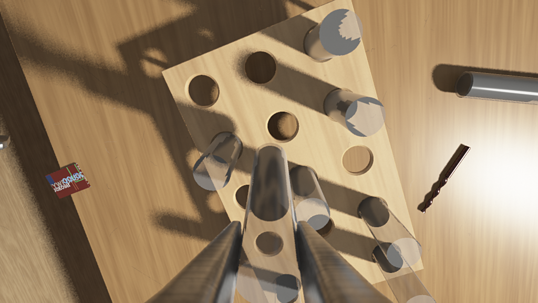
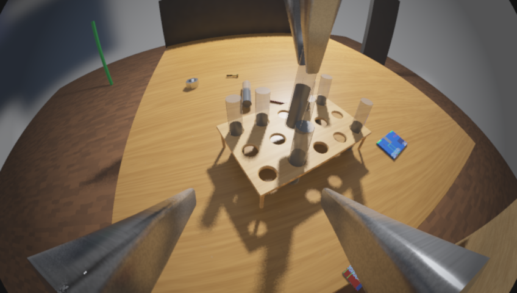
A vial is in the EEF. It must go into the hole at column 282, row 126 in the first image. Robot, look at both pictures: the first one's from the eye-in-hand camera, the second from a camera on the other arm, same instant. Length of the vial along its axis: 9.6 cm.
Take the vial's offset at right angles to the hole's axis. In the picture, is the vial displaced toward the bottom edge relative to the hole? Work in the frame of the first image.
Yes
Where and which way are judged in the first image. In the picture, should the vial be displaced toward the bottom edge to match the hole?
No
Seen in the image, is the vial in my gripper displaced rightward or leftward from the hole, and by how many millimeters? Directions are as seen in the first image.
Leftward, 8.4 mm
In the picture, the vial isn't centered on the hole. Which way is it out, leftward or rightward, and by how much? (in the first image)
Leftward, 8.4 mm
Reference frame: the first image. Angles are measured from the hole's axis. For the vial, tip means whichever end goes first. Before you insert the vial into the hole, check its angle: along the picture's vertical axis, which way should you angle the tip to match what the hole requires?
Down
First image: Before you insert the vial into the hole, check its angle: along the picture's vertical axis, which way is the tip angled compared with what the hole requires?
Up
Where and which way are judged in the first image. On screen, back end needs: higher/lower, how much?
Higher, 5.8°
